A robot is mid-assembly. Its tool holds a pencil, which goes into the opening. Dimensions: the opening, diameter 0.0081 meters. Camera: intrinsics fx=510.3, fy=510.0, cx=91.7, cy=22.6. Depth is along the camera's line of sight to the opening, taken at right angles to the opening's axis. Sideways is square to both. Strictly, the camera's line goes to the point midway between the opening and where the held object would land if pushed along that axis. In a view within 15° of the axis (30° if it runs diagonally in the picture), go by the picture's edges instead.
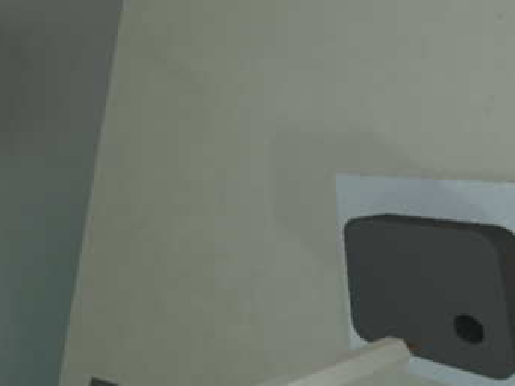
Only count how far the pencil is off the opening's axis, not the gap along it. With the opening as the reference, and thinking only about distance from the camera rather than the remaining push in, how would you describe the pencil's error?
Further from the camera than the target

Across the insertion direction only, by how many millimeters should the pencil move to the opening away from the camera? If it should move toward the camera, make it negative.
-1.6 mm

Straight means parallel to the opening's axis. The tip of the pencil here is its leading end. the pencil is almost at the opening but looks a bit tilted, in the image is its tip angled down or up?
its tip is angled down.

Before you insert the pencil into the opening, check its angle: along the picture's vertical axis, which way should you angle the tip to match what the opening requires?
Up

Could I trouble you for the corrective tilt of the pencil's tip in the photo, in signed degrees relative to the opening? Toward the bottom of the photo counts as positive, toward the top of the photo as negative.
-1.9°

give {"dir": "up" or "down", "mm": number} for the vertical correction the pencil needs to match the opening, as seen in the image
{"dir": "down", "mm": 3.1}

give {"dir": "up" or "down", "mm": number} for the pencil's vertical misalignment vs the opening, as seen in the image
{"dir": "up", "mm": 3.1}

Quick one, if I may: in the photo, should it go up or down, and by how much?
Down, 3.1 mm
